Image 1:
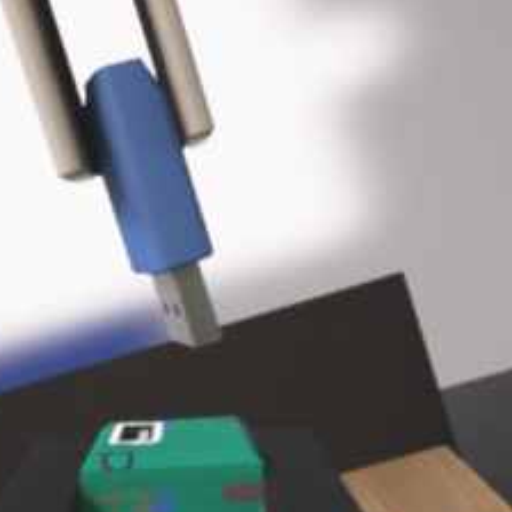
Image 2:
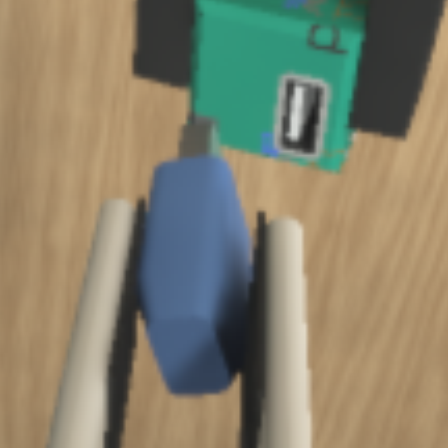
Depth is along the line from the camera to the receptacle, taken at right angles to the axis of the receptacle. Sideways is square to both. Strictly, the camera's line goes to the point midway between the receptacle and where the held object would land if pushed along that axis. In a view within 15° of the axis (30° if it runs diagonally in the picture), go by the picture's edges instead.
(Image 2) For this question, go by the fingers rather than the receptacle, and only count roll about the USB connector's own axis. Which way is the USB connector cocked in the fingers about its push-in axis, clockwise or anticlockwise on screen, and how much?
anticlockwise, 18°

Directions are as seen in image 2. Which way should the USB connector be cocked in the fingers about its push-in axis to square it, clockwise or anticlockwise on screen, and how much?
clockwise, 18°

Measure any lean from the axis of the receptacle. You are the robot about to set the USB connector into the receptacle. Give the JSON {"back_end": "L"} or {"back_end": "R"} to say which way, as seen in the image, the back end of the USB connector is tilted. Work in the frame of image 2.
{"back_end": "R"}

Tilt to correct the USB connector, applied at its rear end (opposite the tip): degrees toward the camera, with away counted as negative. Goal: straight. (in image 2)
-11°

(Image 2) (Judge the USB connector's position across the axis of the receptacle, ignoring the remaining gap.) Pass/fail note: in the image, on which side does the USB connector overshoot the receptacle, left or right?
Left

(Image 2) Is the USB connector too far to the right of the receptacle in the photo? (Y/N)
N

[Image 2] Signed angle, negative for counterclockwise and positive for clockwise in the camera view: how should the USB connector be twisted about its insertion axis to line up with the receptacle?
18°

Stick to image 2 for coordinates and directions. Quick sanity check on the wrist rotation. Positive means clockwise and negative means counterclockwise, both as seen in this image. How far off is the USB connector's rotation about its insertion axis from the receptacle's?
-18°

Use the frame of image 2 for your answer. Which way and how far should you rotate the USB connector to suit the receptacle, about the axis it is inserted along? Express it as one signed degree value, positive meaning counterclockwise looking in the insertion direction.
-18°
